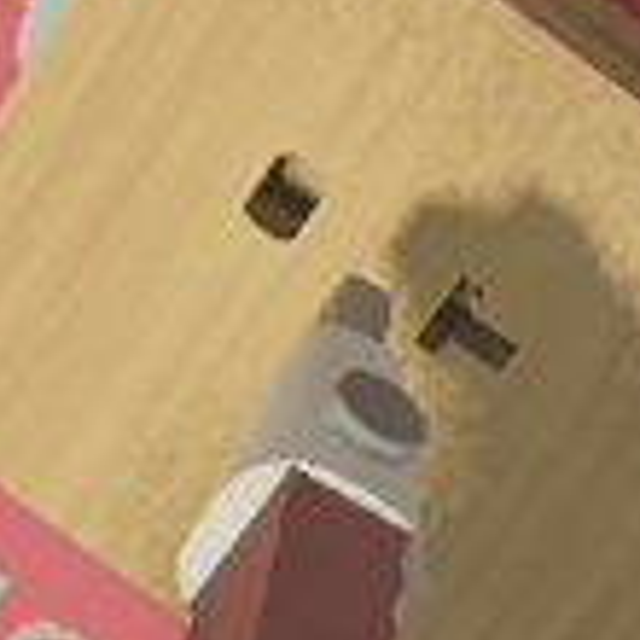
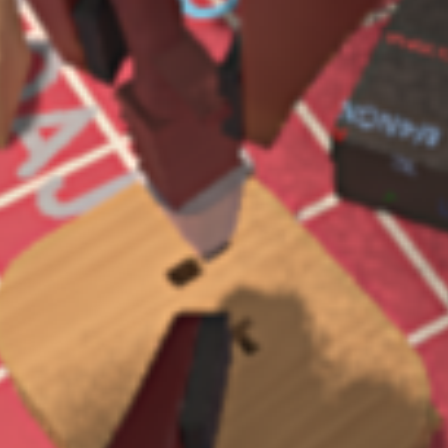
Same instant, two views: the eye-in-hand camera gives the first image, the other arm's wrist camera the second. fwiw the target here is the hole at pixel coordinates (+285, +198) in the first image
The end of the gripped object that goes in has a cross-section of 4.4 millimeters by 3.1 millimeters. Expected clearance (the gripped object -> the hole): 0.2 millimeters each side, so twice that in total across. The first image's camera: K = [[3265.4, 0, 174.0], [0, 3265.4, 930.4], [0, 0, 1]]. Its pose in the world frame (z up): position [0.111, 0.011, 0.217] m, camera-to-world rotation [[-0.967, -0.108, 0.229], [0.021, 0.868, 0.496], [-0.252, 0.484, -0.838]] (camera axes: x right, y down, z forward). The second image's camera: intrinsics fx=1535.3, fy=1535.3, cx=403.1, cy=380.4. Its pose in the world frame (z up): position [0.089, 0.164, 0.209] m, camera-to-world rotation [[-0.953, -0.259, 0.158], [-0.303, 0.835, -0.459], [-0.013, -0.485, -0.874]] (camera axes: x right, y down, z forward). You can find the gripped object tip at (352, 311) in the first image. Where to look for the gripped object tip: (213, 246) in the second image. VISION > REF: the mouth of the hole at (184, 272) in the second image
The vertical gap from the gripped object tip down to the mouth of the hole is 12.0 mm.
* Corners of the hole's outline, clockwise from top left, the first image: (283, 147), (333, 183), (287, 248), (238, 212)
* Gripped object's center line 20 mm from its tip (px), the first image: (310, 518)
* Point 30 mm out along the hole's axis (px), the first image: (149, 377)
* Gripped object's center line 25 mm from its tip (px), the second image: (190, 162)
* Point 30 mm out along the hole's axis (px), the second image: (148, 129)
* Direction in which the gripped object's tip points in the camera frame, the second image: [-0.02, 0.28, 0.96]
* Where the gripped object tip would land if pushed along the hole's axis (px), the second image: (224, 298)
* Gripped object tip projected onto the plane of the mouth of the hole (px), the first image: (396, 243)

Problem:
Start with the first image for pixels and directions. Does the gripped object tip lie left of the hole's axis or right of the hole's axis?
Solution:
Right

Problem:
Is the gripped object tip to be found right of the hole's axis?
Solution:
Yes

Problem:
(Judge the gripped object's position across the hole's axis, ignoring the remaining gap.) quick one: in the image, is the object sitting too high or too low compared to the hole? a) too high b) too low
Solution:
b

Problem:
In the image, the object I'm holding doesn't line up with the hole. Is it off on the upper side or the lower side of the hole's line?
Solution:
lower

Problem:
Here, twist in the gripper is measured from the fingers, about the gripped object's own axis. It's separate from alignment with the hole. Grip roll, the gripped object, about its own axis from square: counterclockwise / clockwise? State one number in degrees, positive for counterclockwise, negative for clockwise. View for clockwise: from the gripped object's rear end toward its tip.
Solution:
-29

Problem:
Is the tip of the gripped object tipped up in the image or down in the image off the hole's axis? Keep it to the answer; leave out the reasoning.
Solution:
Up

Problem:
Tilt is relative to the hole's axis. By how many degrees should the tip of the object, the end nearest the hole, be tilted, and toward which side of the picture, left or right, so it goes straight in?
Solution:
6° to the right

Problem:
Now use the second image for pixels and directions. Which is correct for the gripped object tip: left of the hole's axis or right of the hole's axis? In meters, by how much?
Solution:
0.004 m right

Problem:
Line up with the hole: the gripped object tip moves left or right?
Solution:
Left
